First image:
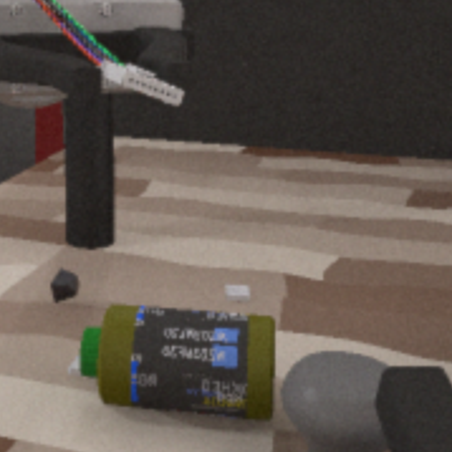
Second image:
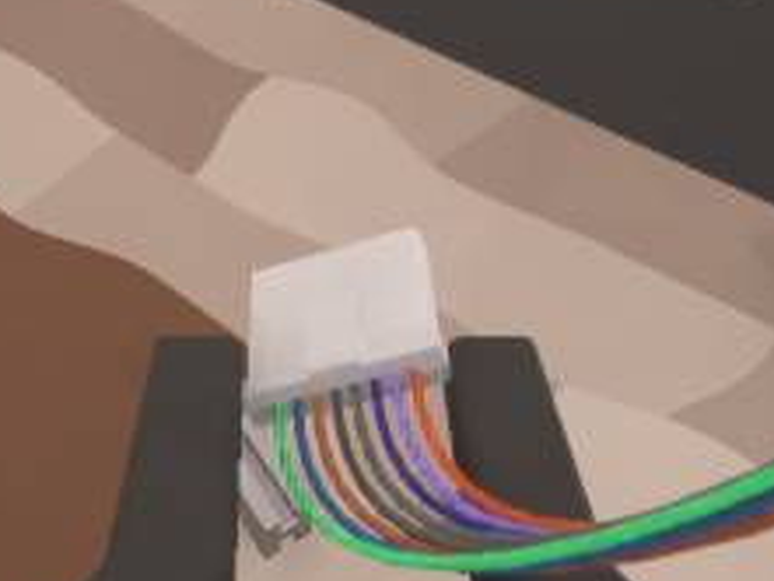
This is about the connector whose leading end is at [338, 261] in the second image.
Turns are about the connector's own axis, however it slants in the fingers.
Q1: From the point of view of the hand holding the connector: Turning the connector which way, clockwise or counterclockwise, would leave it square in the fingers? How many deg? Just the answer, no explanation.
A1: Clockwise, 21.6 deg
